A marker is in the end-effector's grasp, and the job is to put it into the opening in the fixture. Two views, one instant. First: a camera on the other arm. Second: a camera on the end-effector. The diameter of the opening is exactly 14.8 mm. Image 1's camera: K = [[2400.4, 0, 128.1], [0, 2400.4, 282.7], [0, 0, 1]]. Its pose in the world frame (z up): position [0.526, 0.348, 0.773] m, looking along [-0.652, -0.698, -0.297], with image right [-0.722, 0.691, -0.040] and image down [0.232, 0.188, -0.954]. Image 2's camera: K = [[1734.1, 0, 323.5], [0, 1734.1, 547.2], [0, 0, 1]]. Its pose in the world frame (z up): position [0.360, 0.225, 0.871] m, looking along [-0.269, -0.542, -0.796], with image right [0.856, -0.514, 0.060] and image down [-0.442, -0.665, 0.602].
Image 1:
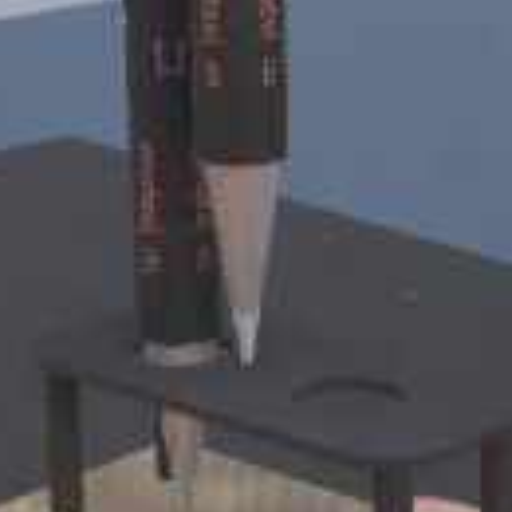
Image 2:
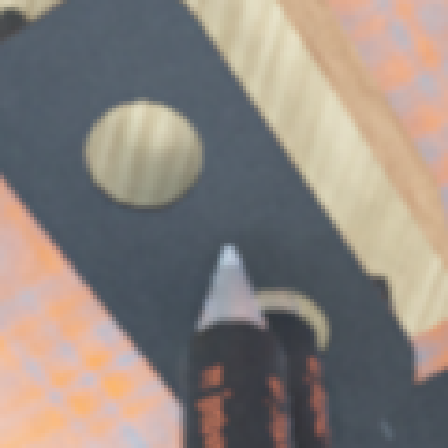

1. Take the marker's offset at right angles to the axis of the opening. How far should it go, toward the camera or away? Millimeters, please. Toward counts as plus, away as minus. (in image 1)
+8.7 mm
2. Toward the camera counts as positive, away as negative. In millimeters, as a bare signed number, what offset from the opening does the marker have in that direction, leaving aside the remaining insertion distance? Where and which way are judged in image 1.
-8.7
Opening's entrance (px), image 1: [348, 397]
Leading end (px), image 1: [247, 361]
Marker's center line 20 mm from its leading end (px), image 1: [243, 218]
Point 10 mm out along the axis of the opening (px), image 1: [347, 325]
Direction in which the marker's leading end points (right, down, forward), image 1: [0.04, 0.95, 0.30]
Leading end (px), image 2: [229, 249]
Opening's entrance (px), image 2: [144, 158]
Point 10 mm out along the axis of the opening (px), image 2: [142, 193]
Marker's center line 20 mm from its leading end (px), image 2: [232, 326]
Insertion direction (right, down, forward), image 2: [-0.06, -0.60, 0.80]
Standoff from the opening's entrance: 2.2 mm
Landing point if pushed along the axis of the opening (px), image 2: [229, 242]
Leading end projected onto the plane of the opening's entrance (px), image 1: [247, 376]
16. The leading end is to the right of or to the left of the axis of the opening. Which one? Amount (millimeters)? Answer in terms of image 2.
11.0 mm right
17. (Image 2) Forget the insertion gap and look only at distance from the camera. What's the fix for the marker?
Move it toward the camera.
